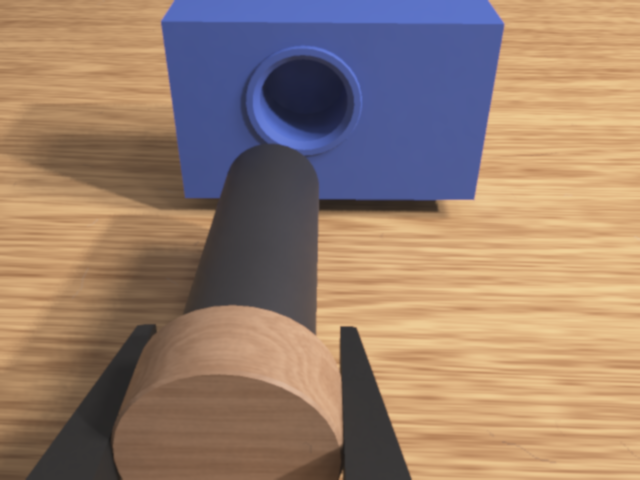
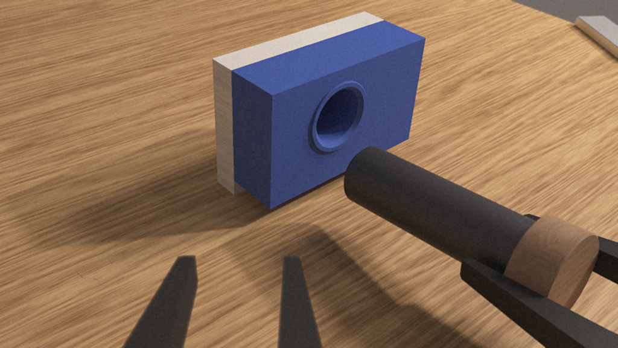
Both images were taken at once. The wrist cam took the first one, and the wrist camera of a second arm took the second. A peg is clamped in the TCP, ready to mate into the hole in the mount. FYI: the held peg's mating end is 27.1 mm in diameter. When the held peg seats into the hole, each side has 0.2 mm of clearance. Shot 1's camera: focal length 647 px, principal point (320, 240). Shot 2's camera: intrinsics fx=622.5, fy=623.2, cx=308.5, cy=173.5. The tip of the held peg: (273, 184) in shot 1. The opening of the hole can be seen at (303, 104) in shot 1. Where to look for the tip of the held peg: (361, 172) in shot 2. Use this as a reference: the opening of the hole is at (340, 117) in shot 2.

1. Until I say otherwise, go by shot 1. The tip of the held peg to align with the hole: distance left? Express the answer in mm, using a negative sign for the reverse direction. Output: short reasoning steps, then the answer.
Tip at (273, 184), hole at (303, 104)
Gap along the axis ≈ 24.0 mm
Pushed straight in, it lands at (278, 145)
Its miss has a component of 21.4 px left
Scale that way ≈ 3.16 px/mm
Offset = 21.4 / 3.16 = 6.8 mm
Answer: -6.8

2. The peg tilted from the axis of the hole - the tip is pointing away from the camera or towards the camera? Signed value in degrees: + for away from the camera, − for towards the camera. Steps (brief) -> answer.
Tip at (273, 184)
50 mm back along its center line: (257, 278)
If it were straight, that would be at (258, 296)
The difference has a component of 17.3 px towards the camera
At about 3.33 px/mm, that's 17.3 / 3.33 = 5.2 mm
Its tail end leans asin(5.2 / 50) = 6° that way, so its tip points away from the camera
Answer: 6

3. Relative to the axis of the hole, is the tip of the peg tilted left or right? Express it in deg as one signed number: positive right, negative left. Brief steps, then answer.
Tip at (273, 184)
50 mm back along its center line: (257, 278)
If it were straight, that would be at (258, 296)
The difference has a component of 2.7 px left
At about 4.39 px/mm, that's 2.7 / 4.39 = 0.6 mm
Its tail end leans asin(0.6 / 50) = 1° that way, so its tip points right
Answer: 1

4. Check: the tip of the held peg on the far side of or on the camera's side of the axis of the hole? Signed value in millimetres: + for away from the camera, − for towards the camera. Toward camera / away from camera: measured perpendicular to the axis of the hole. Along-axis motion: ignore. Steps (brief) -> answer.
Shot 1: tip at (273, 184), hole at (303, 104)
Shot 2: tip at (361, 172), hole at (340, 117)
Let g be the gap along the axis, d the offset away from shot 1's camera, and s the offset to the right in shot 1
s ≈ -6.7 mm
In shot 1 it looks 23.5 mm out along the axis: 0.41 g + 0.91 d + 0.04 s = 23.5
In shot 2 it looks 20.8 mm out along the axis: 0.81 g + 0.31 d + 0.5 s = 20.8
Solving: g = 23.9 mm, d = 15.3 mm
Answer: 15.3
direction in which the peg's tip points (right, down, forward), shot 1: [0.01, -0.50, 0.86]
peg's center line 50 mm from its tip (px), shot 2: (451, 218)
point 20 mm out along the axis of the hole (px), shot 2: (371, 136)
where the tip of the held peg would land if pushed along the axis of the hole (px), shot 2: (325, 149)

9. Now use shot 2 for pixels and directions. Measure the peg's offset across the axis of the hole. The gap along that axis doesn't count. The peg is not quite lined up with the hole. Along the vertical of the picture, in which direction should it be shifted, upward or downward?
Upward

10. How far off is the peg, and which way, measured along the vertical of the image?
16.3 mm toward the bottom
